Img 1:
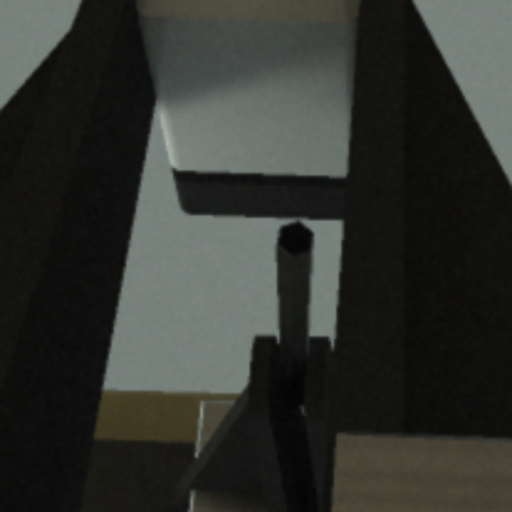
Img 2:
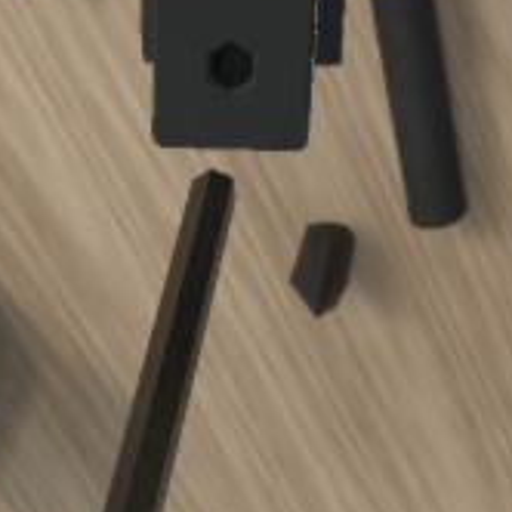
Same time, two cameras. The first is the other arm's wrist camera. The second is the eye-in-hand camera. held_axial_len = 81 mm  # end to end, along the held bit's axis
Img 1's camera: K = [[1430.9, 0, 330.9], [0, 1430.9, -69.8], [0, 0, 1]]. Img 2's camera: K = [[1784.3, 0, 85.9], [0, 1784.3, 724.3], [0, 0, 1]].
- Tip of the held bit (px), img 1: (295, 238)
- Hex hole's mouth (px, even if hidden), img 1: (277, 136)
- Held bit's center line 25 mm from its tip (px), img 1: (294, 302)
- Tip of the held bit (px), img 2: (214, 187)
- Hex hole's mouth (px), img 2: (231, 68)
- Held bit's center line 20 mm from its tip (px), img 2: (178, 330)
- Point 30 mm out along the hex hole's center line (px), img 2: (205, 188)
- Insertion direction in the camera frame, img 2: [0.13, -0.60, 0.79]
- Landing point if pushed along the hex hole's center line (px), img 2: (233, 94)
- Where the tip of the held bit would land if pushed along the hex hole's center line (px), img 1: (283, 111)
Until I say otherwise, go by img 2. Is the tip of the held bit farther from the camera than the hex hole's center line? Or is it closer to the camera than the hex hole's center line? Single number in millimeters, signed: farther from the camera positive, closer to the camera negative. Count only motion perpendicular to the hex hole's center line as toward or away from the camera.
2.3
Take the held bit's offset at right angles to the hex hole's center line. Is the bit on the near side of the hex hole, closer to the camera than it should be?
No
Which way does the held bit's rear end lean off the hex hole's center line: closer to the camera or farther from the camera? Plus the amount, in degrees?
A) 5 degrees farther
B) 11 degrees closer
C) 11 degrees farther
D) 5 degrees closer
C
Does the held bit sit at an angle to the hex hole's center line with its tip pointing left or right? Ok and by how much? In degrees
1 degree right
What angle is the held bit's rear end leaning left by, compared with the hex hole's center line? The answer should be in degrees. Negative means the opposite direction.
1
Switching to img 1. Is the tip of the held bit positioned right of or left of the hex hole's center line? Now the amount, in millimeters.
0.7 mm right
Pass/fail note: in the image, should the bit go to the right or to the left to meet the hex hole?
To the left
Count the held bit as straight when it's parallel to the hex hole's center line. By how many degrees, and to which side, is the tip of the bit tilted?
2° to the right
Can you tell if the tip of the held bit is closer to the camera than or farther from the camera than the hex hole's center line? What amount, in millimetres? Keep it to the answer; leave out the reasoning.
2.4 mm farther
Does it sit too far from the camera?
Yes.
